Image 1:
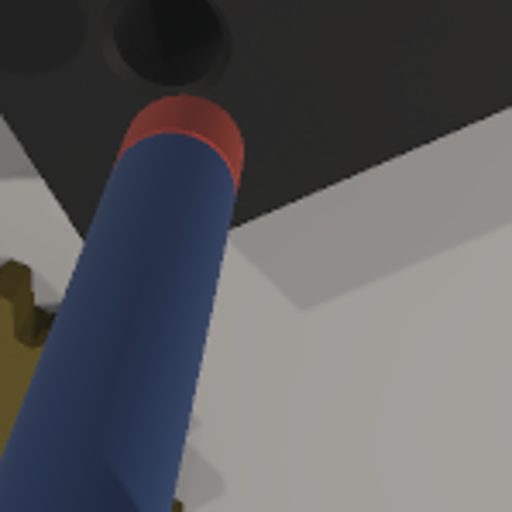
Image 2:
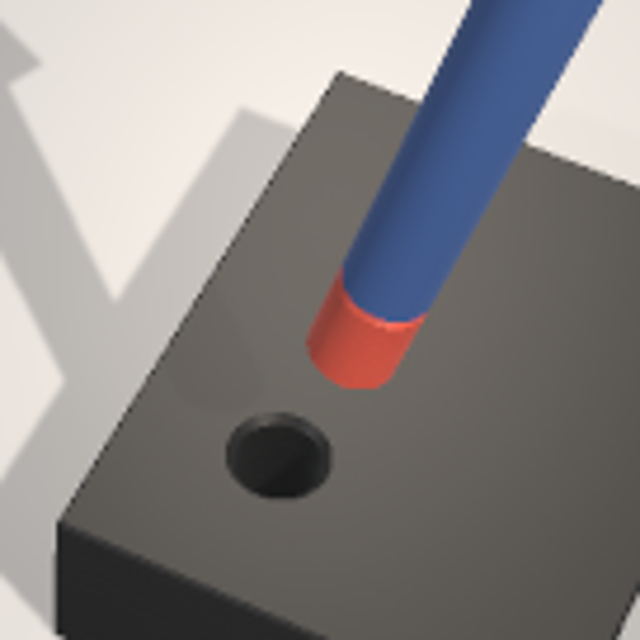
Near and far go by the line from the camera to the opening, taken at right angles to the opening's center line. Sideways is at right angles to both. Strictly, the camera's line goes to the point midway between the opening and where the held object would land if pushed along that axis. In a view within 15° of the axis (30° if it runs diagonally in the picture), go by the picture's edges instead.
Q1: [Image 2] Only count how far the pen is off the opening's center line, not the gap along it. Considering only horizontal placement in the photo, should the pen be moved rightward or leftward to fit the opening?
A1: It should be moved leftward.
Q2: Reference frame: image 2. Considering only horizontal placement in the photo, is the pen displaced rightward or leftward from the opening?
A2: It's displaced rightward.
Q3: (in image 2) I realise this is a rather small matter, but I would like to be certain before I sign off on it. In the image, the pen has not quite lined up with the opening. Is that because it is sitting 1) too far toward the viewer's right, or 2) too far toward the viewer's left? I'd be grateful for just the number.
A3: 1
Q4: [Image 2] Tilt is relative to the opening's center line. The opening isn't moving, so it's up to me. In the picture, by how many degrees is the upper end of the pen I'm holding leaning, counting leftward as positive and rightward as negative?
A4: -12°
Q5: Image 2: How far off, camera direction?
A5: 4 mm too close to the camera.
